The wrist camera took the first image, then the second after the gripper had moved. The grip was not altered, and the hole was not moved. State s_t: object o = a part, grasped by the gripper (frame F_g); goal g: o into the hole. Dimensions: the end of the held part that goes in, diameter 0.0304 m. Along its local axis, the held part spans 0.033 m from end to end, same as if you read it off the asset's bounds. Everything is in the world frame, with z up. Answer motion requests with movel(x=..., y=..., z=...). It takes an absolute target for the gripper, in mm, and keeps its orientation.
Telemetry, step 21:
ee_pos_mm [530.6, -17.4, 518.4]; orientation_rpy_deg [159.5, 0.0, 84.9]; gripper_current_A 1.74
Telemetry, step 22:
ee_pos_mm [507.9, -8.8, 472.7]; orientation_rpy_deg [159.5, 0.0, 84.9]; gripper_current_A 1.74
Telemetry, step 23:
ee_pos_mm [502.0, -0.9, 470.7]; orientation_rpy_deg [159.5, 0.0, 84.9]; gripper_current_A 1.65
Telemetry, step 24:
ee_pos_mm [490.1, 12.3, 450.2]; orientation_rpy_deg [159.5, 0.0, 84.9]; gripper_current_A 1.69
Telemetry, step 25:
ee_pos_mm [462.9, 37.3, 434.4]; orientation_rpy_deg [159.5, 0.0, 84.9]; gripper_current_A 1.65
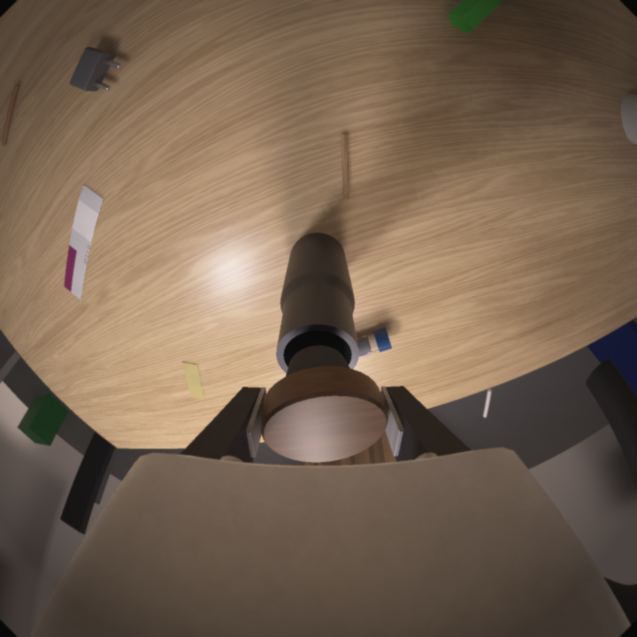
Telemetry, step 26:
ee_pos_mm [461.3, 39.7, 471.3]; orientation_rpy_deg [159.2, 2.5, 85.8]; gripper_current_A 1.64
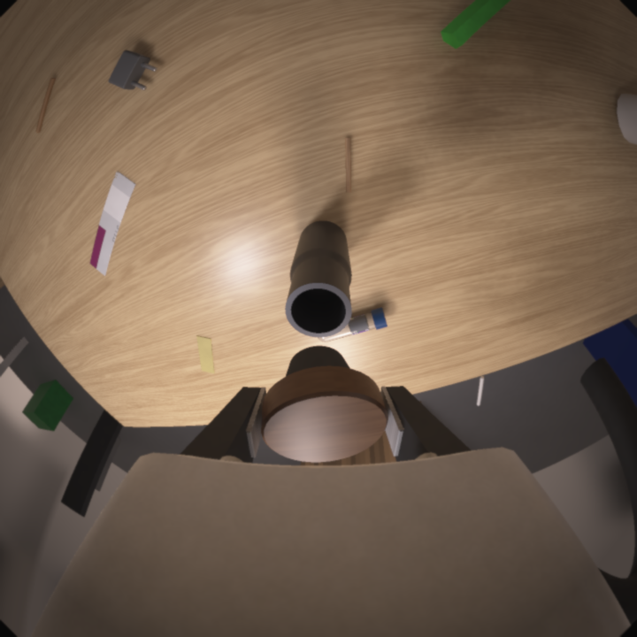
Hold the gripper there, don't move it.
movel(x=461.3, y=39.7, z=471.3)
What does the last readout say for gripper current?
1.64 A
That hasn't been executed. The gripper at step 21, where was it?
[530.6, -17.4, 518.4]
